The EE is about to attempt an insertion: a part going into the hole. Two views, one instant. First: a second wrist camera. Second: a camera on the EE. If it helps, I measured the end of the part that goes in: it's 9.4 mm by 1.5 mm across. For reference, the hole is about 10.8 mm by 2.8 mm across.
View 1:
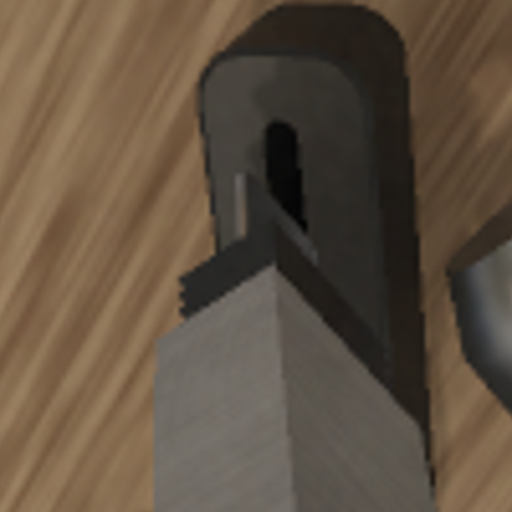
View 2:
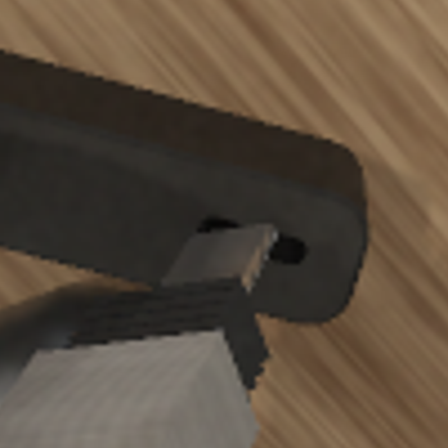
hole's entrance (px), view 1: (285, 185)
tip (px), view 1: (276, 214)
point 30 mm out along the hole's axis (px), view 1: (183, 319)
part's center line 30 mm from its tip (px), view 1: (296, 423)
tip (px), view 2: (233, 235)
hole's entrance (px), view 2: (252, 241)
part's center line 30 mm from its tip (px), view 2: (128, 424)
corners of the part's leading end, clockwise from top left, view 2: (190, 234), (273, 222), (277, 235), (195, 247)
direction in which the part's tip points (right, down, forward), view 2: [0.24, -0.64, 0.73]
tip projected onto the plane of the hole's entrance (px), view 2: (234, 230)
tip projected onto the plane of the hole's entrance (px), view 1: (280, 208)

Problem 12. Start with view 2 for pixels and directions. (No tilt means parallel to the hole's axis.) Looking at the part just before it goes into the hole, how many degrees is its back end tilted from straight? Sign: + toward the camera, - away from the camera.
-13°

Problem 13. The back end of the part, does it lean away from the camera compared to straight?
Yes

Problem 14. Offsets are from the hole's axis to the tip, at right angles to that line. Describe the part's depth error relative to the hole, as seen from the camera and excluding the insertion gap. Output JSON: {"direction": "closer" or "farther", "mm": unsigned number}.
{"direction": "closer", "mm": 0.8}

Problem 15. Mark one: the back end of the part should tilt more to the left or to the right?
right

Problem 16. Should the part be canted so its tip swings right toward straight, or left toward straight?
Left

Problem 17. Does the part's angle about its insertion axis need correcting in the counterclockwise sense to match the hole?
No.

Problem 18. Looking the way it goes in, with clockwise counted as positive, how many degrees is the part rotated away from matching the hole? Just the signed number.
-31

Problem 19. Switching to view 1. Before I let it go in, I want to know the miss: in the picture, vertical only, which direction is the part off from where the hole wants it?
Down

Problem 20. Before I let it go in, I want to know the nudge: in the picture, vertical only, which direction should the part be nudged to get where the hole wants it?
Up
